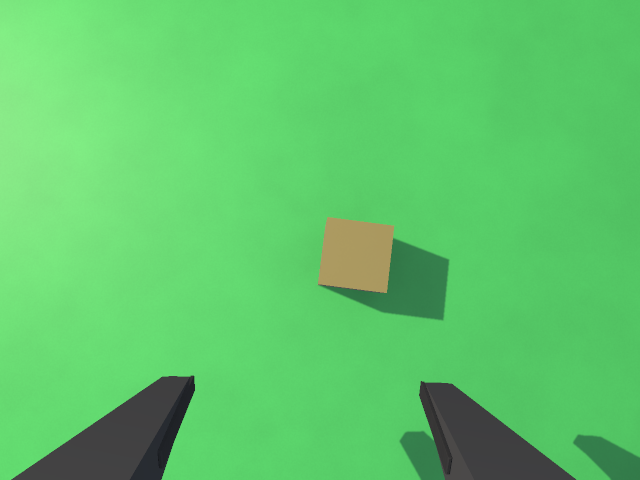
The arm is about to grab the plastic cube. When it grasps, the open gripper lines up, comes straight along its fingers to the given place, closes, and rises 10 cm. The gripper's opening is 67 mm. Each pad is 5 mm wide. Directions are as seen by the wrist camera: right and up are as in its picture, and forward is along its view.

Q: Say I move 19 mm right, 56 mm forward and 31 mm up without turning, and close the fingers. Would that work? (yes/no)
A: yes

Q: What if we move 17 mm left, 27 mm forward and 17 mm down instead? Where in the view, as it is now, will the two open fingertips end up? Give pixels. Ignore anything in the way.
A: (167, 406) and (354, 410)

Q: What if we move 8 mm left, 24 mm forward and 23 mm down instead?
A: (190, 425) and (381, 429)

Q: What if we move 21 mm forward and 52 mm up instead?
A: (211, 213) and (406, 219)

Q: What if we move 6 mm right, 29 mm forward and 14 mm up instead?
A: (234, 317) and (418, 322)

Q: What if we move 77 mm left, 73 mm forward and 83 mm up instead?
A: (72, 151) and (218, 156)

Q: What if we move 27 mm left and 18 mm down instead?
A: (102, 442) and (328, 447)
